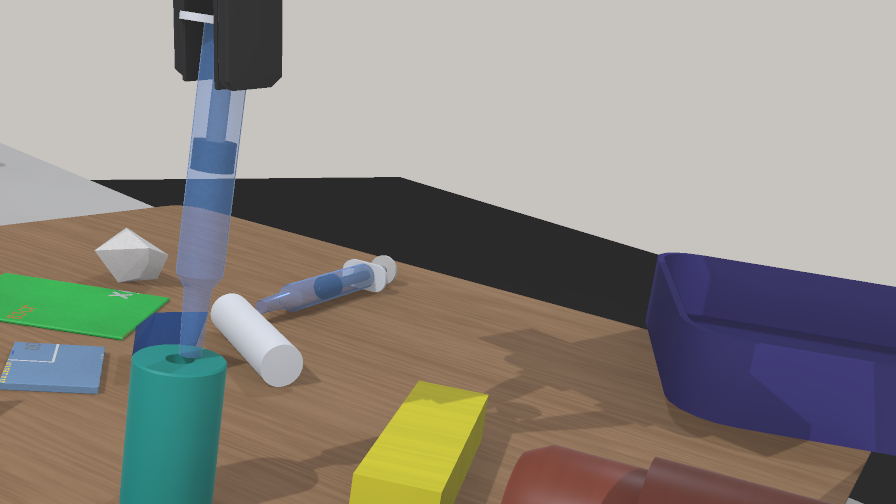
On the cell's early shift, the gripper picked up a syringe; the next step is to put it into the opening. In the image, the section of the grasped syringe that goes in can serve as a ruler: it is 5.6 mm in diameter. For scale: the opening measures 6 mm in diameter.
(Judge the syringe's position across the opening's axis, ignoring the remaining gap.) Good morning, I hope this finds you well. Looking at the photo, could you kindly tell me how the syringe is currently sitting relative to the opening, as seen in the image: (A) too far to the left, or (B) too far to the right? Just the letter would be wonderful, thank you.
B
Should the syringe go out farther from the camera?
No
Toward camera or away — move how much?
2 mm toward the camera.
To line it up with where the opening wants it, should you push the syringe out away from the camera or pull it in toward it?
Pull in
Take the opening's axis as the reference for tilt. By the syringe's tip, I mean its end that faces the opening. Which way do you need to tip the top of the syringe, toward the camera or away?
toward
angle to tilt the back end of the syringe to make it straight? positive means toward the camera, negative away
+2°
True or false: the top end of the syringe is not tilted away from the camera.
False
